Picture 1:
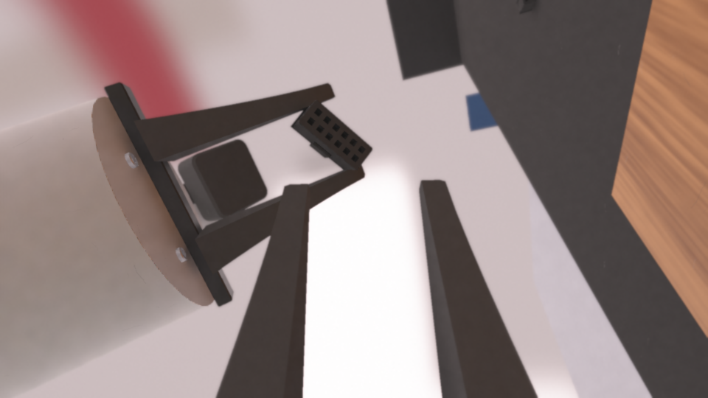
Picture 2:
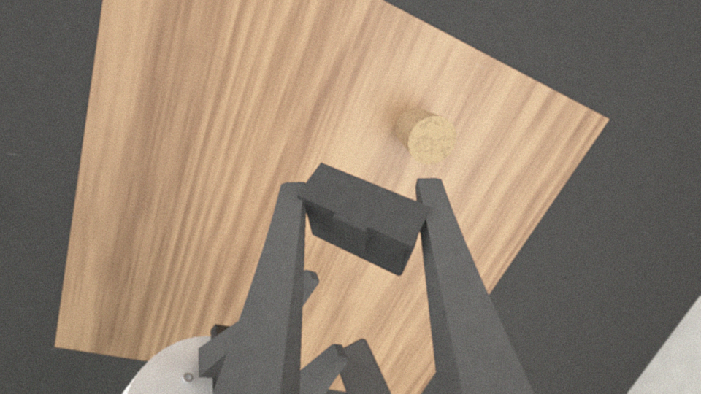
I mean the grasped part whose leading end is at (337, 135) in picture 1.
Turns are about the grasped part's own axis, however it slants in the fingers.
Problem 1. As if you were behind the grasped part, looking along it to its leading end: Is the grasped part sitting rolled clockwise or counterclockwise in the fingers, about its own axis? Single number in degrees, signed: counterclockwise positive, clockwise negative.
-29
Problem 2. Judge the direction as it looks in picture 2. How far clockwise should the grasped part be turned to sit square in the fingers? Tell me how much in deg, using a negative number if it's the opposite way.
-29
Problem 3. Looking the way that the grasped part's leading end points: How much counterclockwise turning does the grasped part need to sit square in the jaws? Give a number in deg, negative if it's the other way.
29
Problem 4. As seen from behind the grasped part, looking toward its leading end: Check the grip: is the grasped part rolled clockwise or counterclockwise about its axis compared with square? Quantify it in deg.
clockwise, 29°
